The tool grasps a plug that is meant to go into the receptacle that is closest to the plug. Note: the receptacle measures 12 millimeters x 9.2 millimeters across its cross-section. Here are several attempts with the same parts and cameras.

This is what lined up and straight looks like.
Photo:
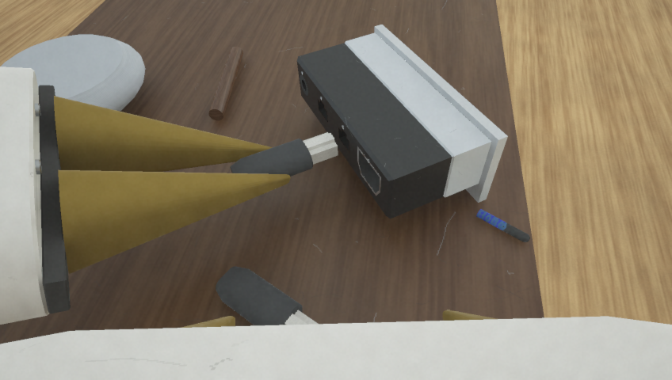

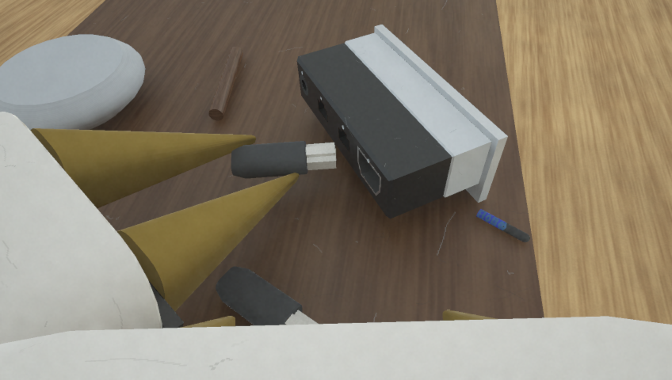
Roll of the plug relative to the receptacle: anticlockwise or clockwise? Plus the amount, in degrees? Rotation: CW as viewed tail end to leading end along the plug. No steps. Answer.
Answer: clockwise, 9 deg

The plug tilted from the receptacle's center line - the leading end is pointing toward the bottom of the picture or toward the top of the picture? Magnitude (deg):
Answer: down, 16 deg

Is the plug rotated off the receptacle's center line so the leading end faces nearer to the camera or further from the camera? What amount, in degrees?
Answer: nearer, 15 deg

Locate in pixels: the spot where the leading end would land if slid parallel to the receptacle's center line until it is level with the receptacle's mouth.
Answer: [348, 150]

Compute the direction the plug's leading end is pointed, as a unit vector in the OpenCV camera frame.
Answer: [1.00, -0.07, 0.01]

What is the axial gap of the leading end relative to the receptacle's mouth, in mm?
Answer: 7.2 mm
